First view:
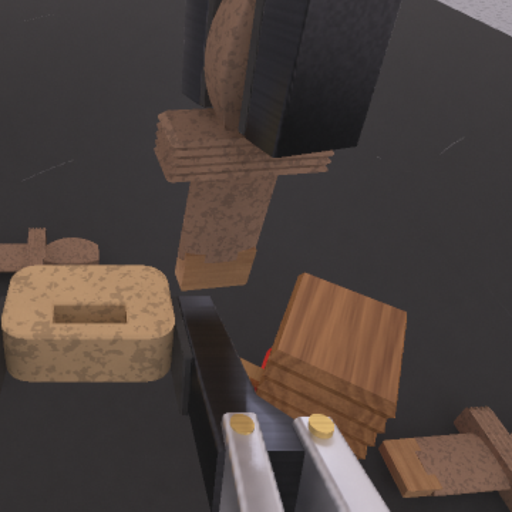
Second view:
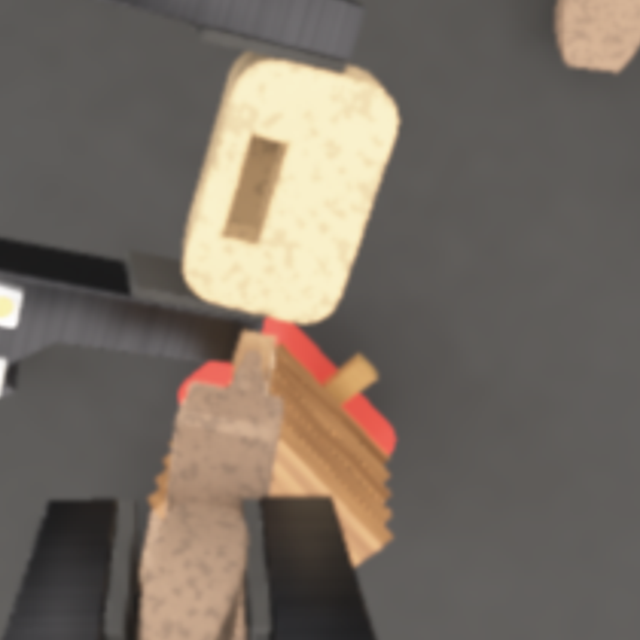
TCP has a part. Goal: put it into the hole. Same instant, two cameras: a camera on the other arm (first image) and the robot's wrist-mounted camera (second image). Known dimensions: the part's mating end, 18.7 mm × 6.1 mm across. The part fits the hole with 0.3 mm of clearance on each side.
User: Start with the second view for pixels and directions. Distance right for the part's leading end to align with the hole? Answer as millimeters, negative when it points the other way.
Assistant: 4.8
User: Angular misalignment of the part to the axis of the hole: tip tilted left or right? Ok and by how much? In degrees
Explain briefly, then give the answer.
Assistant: Tip at (253, 378)
50 mm back along its center line: (211, 537)
If it were straight, that would be at (272, 546)
The difference has a component of 59.5 px left
At about 7.28 px/mm, that's 59.5 / 7.28 = 8.2 mm
Its rear end leans asin(8.2 / 50) = 9° that way, so its tip points right
So: 9° right
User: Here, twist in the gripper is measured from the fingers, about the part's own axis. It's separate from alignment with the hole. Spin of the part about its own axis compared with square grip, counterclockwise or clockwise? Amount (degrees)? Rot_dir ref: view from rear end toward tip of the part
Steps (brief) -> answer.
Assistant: Across its tip, its midline runs from (238, 375) to (269, 381)
Square in the fingers, that would run from (237, 377) to (269, 379)
So it's rolled about 8° clockwise
So: 8° clockwise
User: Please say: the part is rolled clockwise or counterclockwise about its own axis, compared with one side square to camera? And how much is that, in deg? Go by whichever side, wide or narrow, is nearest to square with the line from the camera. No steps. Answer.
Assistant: 6° counterclockwise
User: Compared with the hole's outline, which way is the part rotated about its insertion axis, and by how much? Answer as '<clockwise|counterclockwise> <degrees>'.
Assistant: counterclockwise 8
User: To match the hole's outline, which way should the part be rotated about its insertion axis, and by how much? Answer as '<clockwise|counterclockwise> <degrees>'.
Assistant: clockwise 8
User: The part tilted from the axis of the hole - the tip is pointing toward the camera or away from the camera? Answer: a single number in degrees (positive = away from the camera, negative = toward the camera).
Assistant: 2
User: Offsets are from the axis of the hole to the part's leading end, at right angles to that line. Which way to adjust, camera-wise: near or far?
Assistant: Near.
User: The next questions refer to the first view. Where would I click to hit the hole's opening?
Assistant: (89, 312)
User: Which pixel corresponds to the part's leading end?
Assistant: (209, 279)
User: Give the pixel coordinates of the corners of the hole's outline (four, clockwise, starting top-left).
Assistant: (54, 303), (125, 303), (127, 321), (52, 321)
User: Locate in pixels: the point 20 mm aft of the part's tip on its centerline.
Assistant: (222, 227)
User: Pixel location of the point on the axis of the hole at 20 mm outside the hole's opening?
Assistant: (89, 250)
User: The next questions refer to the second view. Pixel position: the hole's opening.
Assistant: (255, 191)
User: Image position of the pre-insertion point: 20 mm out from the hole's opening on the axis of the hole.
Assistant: (261, 228)
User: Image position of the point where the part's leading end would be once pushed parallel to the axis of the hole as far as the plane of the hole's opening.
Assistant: (252, 369)
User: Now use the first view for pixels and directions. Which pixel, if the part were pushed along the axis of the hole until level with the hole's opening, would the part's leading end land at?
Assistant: (208, 289)
